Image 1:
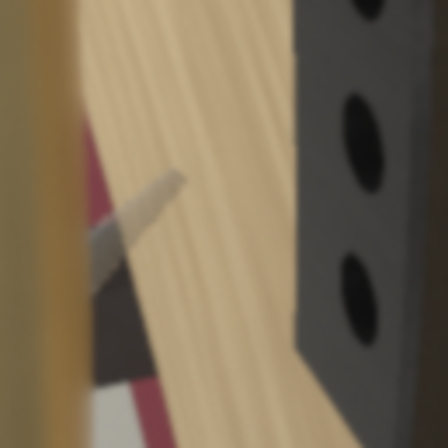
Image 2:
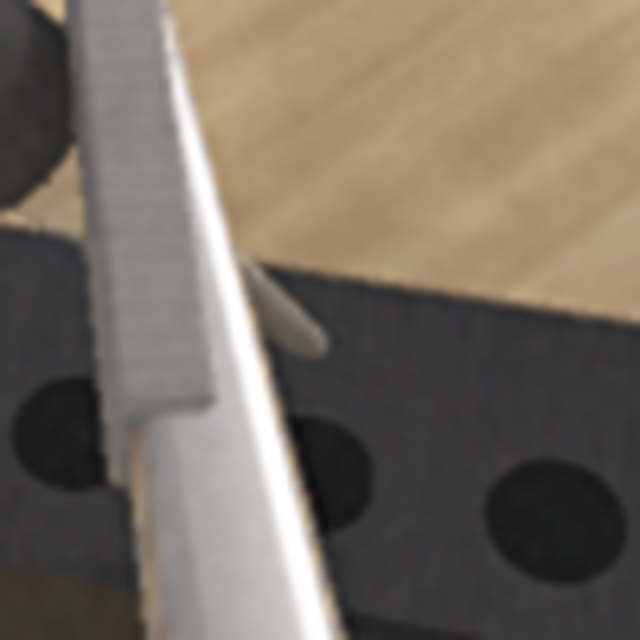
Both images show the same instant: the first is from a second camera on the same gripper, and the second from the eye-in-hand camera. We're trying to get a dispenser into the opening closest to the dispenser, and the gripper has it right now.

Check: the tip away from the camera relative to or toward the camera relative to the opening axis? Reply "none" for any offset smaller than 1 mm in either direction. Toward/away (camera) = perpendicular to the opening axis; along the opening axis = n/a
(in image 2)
none
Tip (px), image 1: [180, 174]
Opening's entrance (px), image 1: [362, 143]
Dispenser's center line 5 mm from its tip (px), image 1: [139, 213]
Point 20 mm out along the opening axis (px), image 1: [159, 185]
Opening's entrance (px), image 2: [307, 475]
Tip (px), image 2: [316, 347]
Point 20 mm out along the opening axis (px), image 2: [305, 329]
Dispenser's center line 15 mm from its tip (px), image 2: [181, 250]
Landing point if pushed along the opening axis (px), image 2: [316, 477]
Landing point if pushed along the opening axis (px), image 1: [362, 137]
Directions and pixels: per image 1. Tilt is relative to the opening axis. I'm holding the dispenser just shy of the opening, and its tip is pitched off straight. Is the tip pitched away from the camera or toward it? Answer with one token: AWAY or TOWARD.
TOWARD
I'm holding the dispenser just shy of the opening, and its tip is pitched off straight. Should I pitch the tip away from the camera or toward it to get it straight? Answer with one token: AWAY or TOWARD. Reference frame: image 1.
AWAY
